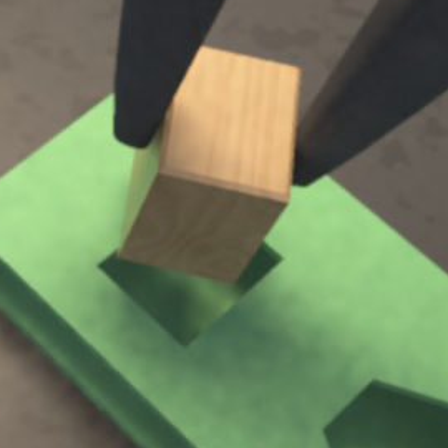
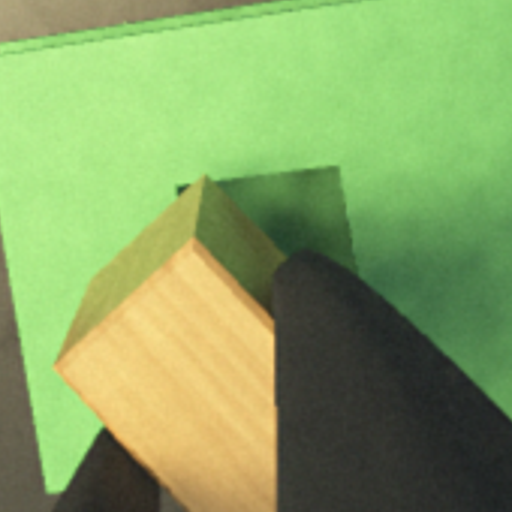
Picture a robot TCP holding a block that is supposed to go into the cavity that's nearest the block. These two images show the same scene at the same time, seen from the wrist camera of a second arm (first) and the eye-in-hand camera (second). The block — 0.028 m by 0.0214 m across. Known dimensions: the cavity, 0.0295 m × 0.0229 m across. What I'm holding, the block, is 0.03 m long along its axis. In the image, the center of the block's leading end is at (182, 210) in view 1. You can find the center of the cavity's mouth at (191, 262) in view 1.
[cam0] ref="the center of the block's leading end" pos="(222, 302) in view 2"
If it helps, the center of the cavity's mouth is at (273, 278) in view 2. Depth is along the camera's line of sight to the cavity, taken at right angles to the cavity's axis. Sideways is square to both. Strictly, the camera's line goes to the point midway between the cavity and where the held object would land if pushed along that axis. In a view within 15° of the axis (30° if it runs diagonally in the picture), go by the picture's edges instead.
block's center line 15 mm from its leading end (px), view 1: (206, 165)
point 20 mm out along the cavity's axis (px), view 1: (222, 208)
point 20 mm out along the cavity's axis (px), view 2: (277, 337)
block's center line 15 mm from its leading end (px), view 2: (218, 348)
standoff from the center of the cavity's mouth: 10 mm
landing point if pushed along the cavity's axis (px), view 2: (223, 276)
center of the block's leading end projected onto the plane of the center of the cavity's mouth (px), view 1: (168, 235)
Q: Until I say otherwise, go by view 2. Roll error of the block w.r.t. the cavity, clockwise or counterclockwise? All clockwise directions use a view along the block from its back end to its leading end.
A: counterclockwise
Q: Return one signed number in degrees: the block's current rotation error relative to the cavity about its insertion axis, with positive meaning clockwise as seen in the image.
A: -35
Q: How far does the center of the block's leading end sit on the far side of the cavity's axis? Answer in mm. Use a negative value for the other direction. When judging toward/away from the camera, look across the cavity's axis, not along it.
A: 0
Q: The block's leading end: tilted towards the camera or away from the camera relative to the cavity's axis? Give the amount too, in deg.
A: 1 degree away
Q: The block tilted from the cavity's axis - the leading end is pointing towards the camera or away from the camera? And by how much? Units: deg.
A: 1 degree away
